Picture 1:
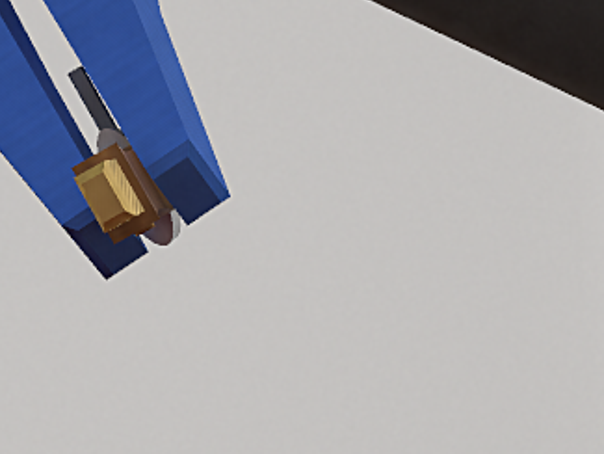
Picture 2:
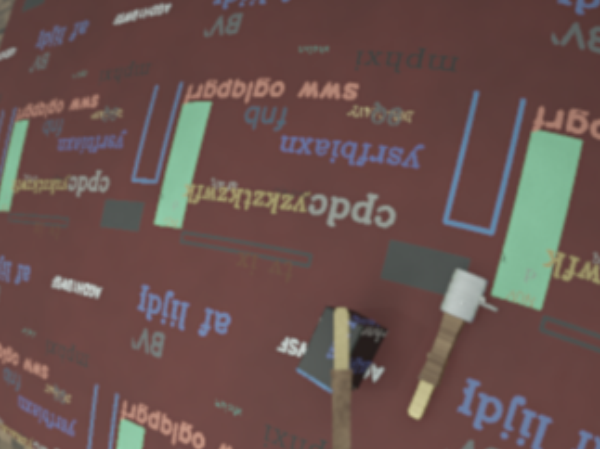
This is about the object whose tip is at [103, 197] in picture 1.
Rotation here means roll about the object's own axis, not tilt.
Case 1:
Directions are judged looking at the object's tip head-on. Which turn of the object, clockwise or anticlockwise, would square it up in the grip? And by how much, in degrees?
5 degrees anticlockwise
